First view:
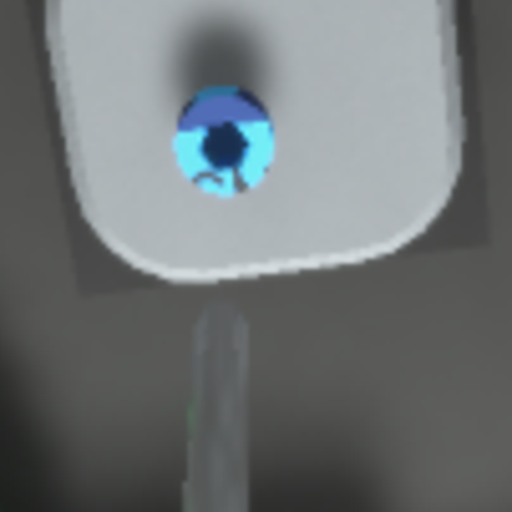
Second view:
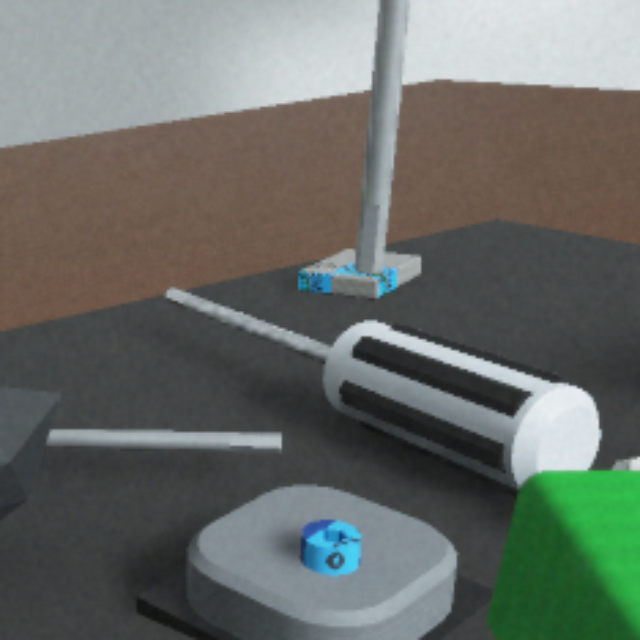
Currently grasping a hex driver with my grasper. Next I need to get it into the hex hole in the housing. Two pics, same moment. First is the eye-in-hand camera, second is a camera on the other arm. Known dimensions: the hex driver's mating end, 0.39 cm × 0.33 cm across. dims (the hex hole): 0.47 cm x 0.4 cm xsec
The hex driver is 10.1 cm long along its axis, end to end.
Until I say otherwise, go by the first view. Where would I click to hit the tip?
(221, 323)
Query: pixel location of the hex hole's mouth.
(224, 146)
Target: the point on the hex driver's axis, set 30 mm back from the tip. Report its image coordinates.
(217, 486)
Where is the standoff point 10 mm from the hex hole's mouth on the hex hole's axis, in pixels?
(223, 172)
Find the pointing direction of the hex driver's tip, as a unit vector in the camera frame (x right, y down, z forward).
[-0.02, -0.50, 0.87]
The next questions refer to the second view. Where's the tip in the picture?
(368, 271)
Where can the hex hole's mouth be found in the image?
(331, 534)
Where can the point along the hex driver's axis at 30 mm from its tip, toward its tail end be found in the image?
(389, 50)
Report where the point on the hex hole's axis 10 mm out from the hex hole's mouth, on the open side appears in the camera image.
(335, 476)
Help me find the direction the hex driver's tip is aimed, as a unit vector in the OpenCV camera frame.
[0.02, 0.92, 0.40]
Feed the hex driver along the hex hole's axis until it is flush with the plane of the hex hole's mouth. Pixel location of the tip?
(346, 540)
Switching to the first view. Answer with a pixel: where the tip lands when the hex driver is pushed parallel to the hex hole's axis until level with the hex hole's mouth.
(227, 177)
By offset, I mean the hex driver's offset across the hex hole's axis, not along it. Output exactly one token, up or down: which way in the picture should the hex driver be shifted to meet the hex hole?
up
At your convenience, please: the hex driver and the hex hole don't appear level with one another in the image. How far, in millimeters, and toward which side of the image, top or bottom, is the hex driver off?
Toward the bottom, 2.9 mm
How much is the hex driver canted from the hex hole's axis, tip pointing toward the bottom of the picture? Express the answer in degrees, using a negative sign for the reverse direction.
-1
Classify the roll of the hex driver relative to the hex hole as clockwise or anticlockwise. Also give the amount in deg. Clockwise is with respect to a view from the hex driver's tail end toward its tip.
Hard to tell from this view: somewhere between 17° clockwise and 11° anticlockwise. I'd look again from closer, or from another side.
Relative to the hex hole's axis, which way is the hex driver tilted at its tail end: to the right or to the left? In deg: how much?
0°
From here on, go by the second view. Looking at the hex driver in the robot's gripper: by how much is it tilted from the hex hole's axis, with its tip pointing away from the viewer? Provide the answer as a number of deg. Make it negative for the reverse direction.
1
